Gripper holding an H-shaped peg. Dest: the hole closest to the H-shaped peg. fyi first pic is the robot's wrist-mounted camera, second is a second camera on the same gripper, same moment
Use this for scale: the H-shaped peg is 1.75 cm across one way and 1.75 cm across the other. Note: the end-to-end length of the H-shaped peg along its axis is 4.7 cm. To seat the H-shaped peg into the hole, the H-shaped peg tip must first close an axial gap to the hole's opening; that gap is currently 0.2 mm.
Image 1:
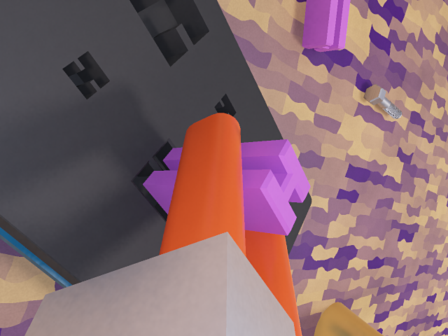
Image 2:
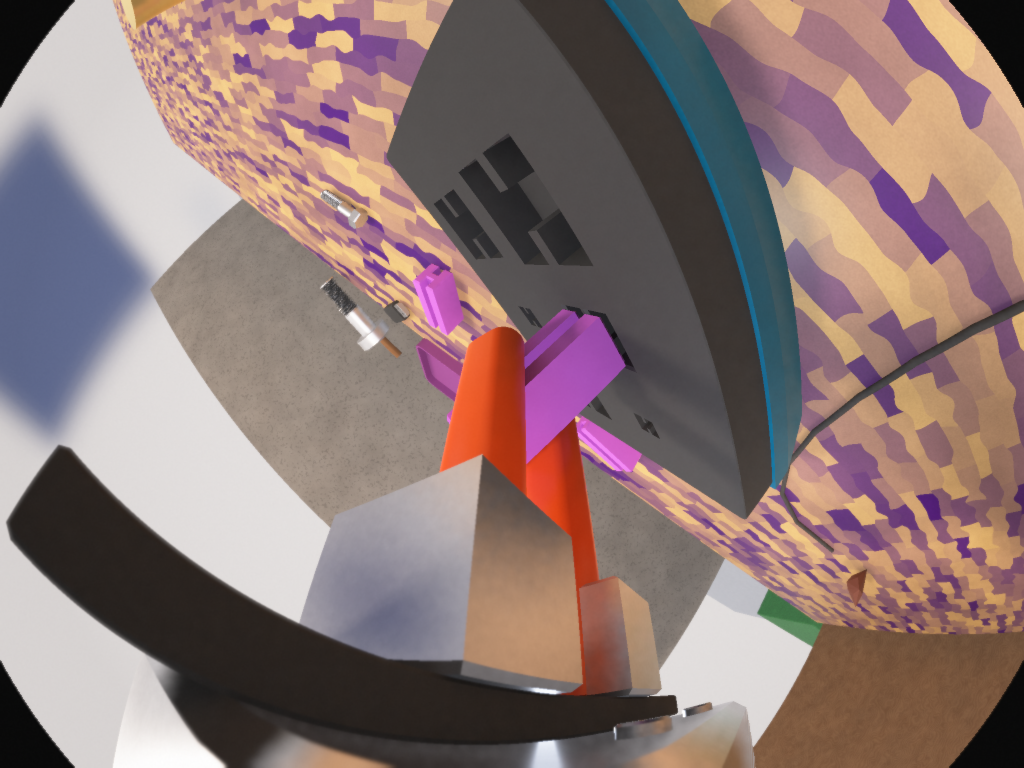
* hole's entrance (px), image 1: (168, 181)
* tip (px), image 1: (170, 183)
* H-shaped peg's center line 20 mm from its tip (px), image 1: (213, 185)
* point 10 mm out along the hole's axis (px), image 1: (188, 181)
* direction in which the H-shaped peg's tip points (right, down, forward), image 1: [-0.76, 0.01, 0.66]
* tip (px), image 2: (595, 334)
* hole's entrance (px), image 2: (598, 337)
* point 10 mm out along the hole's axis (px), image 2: (574, 360)
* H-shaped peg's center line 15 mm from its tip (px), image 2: (559, 369)
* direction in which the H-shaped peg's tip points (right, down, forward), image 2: [0.73, -0.67, 0.12]
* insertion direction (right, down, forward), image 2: [0.72, -0.68, 0.12]
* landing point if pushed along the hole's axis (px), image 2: (596, 334)
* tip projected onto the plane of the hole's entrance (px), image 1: (170, 183)

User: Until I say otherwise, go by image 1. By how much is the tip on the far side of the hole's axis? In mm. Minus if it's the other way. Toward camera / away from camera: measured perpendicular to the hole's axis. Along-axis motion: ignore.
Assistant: +0.9

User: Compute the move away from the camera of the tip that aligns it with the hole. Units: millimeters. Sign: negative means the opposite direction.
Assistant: -0.9

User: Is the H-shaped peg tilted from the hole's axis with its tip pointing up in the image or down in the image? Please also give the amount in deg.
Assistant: 0°

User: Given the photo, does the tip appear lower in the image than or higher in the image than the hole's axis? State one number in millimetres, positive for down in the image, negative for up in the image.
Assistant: +0.9

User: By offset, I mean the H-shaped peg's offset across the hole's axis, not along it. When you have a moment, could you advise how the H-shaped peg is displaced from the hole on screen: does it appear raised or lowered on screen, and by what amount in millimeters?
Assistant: Lowered, 0.9 mm
